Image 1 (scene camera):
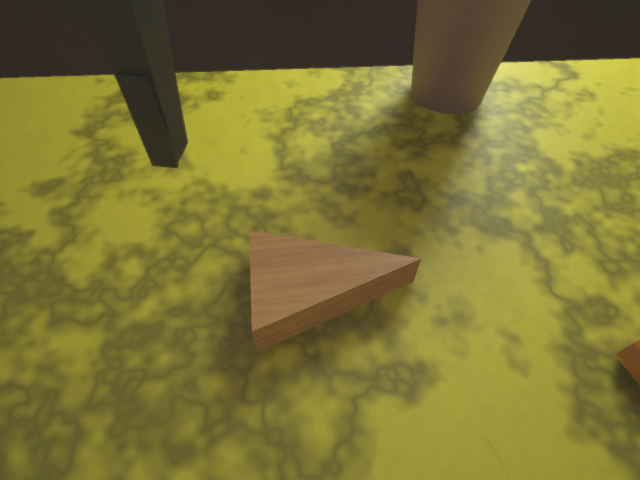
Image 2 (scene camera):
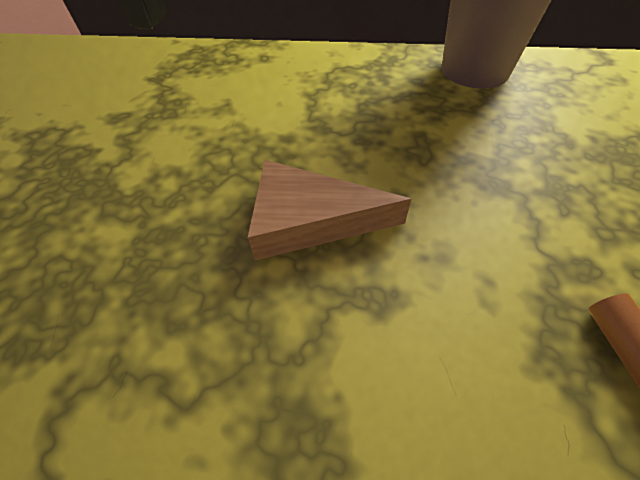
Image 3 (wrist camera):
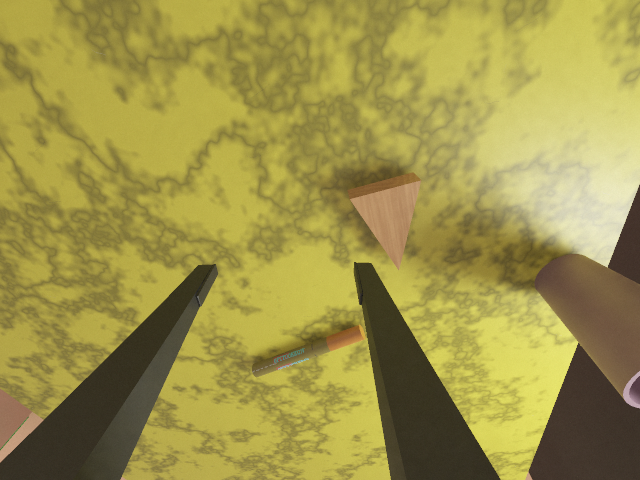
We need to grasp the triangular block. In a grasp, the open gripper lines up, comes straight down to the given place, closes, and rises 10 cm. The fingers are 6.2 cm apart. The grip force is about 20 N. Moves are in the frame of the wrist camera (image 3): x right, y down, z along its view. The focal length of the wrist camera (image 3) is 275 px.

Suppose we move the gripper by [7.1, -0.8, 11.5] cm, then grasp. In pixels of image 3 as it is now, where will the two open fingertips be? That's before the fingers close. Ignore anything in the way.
[347, 245] and [418, 244]

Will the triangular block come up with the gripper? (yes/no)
yes

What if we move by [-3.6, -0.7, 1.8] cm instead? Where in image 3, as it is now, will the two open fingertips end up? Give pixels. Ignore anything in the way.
[161, 252] and [279, 250]

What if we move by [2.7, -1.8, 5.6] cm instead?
[289, 232] and [384, 231]

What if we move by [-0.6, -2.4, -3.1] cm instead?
[166, 209] and [348, 206]

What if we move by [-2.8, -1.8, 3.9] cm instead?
[194, 231] and [297, 230]

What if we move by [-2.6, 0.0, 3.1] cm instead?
[191, 262] and [300, 261]

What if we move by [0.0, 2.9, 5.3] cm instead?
[247, 304] and [343, 303]

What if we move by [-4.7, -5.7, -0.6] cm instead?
[104, 137] and [247, 135]
